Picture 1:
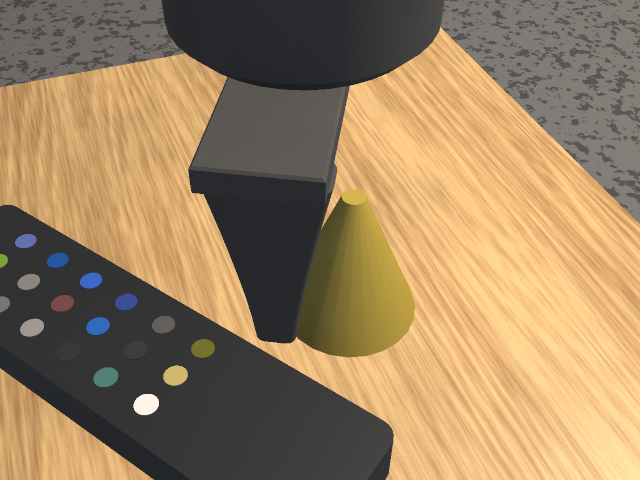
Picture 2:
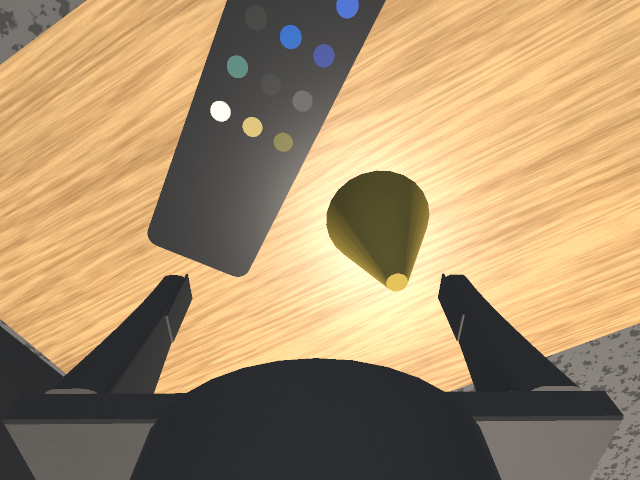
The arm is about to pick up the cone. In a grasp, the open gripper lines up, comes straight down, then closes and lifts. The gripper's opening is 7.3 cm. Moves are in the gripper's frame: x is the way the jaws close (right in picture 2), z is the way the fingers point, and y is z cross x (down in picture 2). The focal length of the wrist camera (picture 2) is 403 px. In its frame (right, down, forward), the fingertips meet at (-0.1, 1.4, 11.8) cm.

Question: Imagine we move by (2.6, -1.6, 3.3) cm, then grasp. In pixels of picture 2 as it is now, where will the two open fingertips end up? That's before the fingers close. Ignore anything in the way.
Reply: (286, 193) and (496, 193)

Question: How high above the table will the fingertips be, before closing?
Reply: 3.3 cm

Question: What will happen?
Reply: The fingers miss it, and close on air.
